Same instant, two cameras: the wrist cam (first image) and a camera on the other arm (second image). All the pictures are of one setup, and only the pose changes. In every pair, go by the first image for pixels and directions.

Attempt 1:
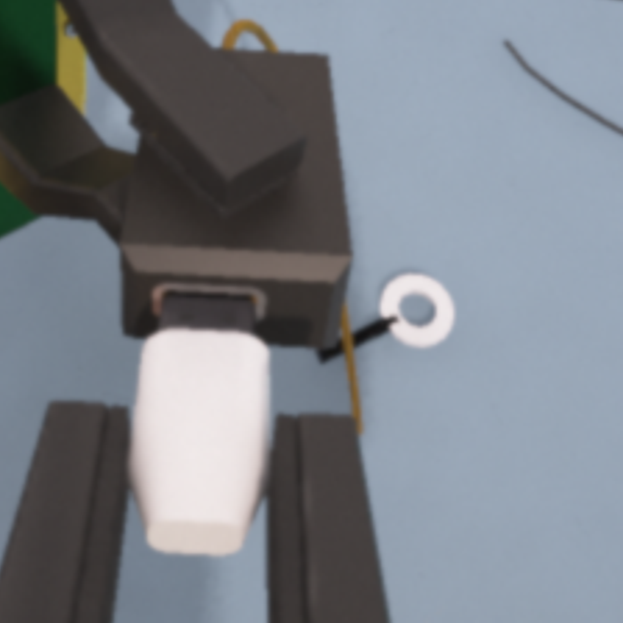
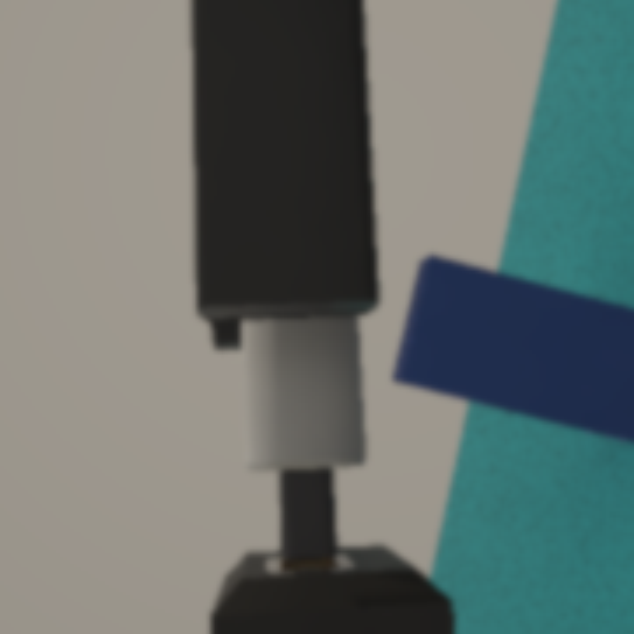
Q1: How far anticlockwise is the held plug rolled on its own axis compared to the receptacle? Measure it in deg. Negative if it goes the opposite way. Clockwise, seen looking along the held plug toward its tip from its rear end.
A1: 0.0

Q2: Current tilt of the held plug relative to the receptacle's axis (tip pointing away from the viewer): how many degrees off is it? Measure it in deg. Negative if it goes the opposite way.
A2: 0.0

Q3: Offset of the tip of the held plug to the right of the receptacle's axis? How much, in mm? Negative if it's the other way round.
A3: 0.0

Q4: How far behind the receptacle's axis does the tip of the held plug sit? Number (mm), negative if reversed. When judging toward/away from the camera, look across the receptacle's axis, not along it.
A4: 0.0

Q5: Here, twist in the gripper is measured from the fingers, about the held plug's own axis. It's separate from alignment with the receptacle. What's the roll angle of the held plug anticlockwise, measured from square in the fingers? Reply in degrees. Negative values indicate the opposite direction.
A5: 0.0

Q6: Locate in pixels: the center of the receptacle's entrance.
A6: (208, 303)

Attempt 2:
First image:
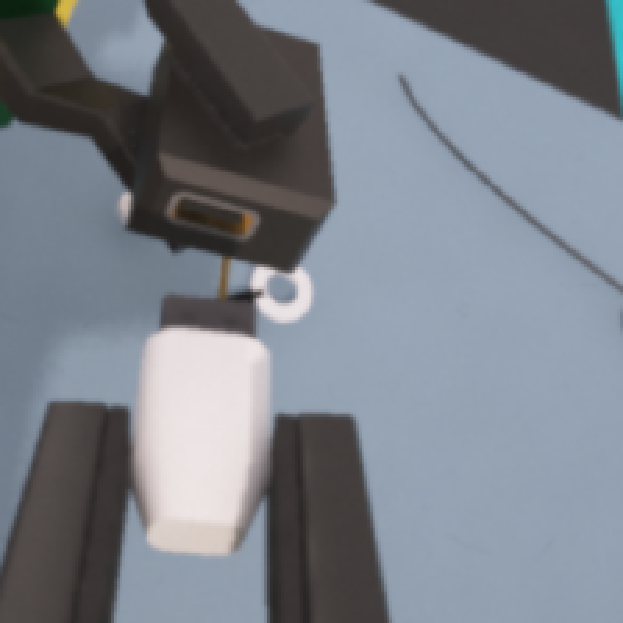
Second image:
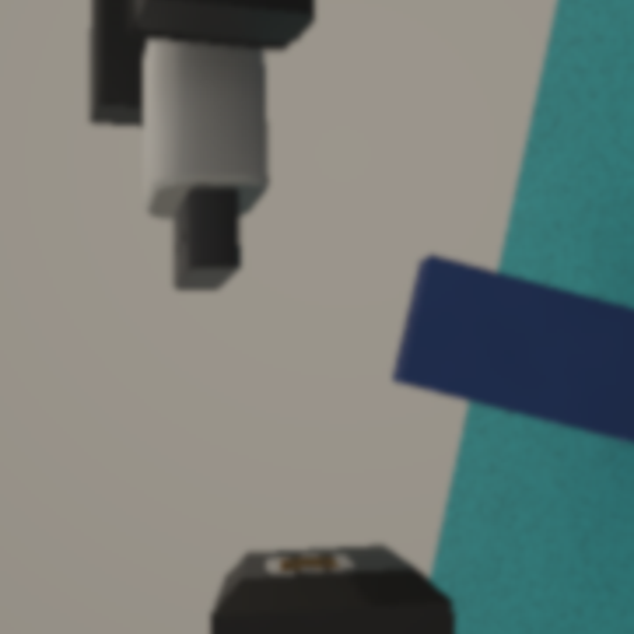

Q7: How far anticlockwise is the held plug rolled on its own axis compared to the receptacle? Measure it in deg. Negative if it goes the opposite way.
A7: 11.6

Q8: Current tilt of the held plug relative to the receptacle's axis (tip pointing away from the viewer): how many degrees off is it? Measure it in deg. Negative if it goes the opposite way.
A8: 0.0

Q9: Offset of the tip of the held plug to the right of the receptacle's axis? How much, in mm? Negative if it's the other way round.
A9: 0.2

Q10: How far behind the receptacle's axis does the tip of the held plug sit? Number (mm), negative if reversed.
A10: -8.4

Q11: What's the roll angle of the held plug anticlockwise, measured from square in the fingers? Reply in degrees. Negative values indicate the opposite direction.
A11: -5.3

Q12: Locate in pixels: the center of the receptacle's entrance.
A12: (212, 216)

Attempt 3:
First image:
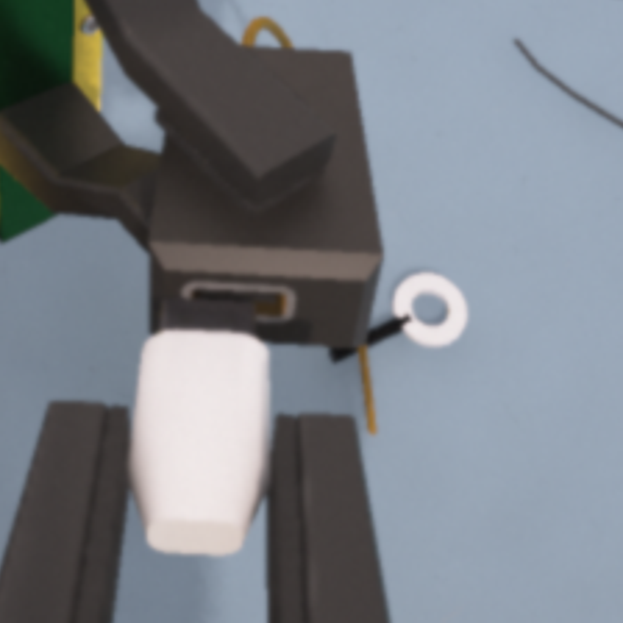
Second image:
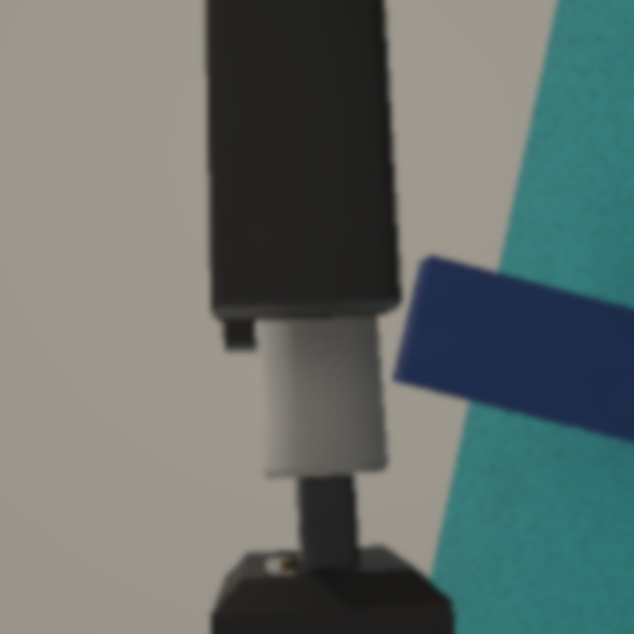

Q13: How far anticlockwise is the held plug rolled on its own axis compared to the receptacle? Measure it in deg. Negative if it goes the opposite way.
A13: 0.0

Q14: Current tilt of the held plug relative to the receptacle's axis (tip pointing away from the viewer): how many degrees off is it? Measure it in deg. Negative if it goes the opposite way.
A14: 0.8

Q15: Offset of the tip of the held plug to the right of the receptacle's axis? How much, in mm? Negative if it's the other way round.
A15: -3.7

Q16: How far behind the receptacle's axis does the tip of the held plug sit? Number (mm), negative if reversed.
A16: 1.4

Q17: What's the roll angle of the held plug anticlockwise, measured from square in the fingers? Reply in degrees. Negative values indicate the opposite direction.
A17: 0.0

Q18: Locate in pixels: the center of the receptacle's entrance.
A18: (238, 302)

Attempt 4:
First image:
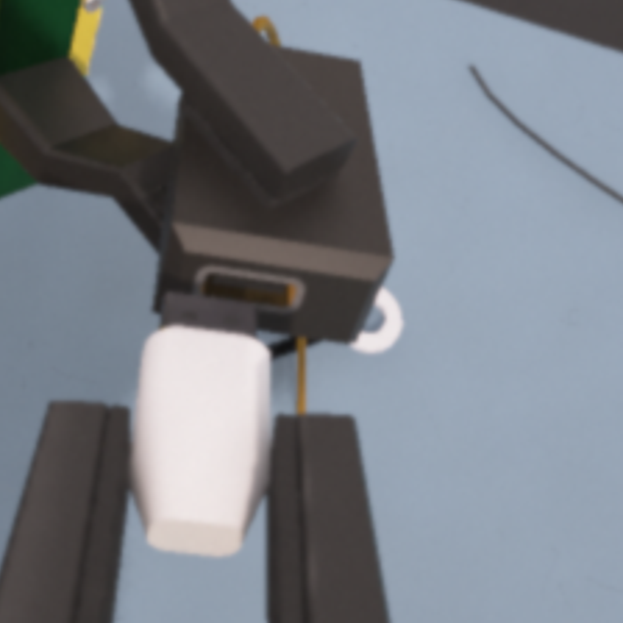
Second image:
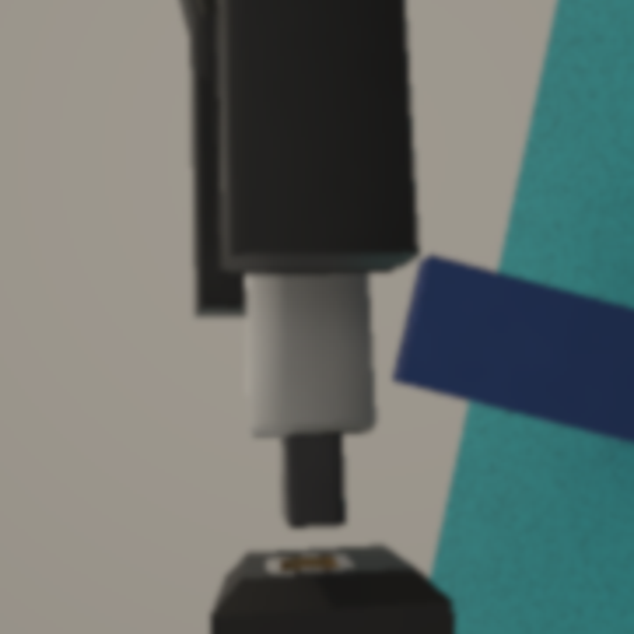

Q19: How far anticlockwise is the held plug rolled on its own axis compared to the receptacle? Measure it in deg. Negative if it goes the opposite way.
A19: 1.5

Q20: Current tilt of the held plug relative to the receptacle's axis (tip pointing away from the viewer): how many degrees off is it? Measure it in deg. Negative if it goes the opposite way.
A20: -0.4

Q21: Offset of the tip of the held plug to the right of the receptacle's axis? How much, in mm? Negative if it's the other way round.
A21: -5.1

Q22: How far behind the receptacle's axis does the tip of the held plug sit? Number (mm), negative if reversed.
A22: -0.5

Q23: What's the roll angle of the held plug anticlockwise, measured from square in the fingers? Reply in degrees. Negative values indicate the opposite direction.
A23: -6.9

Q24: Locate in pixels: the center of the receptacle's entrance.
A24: (248, 289)
